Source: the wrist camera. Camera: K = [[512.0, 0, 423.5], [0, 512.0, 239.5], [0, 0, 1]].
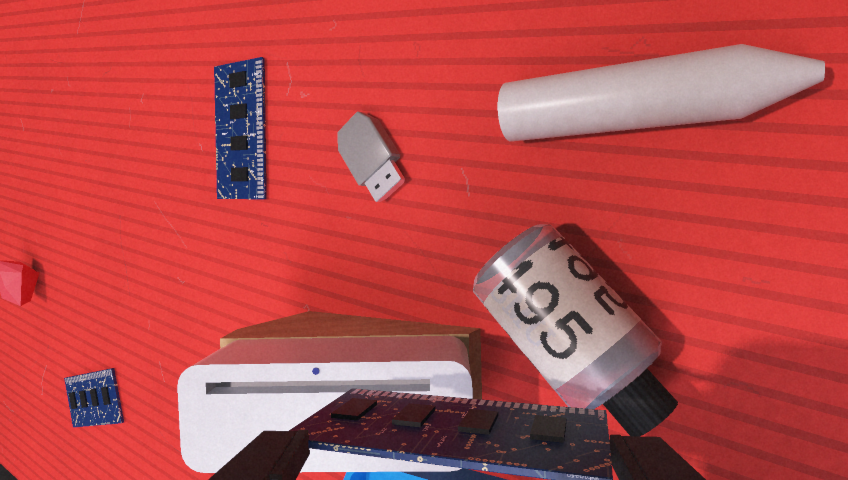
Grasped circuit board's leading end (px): (469, 401)
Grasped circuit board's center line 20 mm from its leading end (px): (447, 433)
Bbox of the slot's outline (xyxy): [205, 379, 430, 394]
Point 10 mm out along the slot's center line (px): (306, 399)
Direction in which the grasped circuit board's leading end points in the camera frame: [0.31, -0.02, 0.95]
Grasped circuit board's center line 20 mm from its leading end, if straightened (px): (474, 438)
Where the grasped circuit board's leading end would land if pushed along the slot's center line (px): (466, 376)

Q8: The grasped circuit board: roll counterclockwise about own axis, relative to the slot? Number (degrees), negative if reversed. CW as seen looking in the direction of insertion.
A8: 0

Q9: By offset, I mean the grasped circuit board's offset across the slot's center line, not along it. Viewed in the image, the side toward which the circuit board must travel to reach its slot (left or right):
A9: Left

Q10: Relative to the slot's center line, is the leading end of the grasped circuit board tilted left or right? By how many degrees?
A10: 15 degrees right

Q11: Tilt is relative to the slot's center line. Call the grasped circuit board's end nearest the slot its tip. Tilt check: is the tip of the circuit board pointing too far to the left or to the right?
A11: right

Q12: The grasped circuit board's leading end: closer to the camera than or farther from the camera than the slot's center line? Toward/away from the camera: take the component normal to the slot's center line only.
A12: Closer

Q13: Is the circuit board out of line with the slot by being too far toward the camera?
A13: Yes
